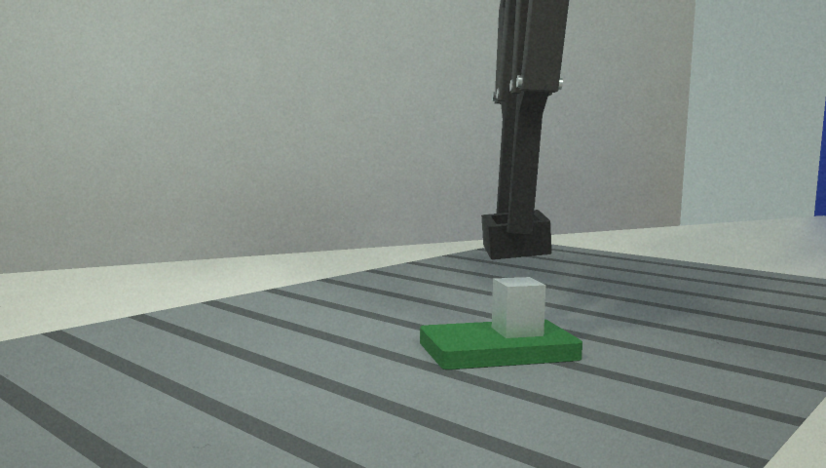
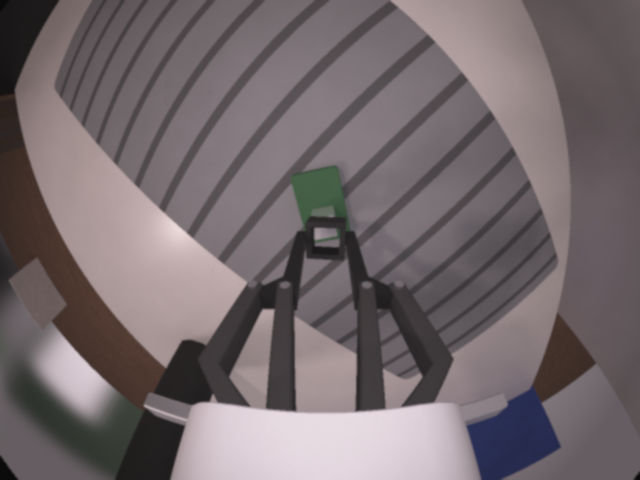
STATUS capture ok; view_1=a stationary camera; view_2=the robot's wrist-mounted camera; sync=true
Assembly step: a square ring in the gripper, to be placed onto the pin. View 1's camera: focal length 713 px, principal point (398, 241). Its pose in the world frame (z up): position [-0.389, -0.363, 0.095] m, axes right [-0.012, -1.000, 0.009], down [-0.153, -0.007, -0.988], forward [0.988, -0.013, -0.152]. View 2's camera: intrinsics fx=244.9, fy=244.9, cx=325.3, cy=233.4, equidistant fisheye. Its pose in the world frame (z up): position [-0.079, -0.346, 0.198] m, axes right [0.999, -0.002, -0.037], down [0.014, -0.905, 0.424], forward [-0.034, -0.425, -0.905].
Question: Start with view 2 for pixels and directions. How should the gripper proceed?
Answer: Tilt the square ring's rear end 5° right and 6° to the far side, pivoting on its leading end. Turn it 12° counterclockwise, as seen from its rear end. Shift the square ring 0.3 cm left and 0.1 cm to the far side. Then slide it straight on.
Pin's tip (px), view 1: (518, 281)
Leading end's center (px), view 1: (516, 249)
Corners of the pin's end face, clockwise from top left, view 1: (493, 278), (529, 277), (545, 285), (507, 286)
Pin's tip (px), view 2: (323, 227)
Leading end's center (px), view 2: (327, 234)
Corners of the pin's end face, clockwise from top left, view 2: (309, 219), (332, 215), (337, 236), (315, 239)
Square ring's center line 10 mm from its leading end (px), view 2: (325, 239)
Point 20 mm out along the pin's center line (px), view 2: (322, 239)
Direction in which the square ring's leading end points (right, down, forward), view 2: [0.12, -0.33, 0.94]
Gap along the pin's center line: 1.3 cm
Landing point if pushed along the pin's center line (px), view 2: (328, 226)
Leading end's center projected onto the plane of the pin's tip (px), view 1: (515, 280)

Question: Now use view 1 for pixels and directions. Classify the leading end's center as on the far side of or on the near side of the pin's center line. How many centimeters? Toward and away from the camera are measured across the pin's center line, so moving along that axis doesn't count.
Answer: 0.3 cm to the far side

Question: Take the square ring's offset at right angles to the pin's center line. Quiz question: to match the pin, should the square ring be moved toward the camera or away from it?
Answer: Toward it

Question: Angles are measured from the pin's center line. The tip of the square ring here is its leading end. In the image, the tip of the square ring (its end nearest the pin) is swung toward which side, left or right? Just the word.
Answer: right

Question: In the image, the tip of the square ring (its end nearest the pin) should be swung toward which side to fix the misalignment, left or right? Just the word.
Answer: left
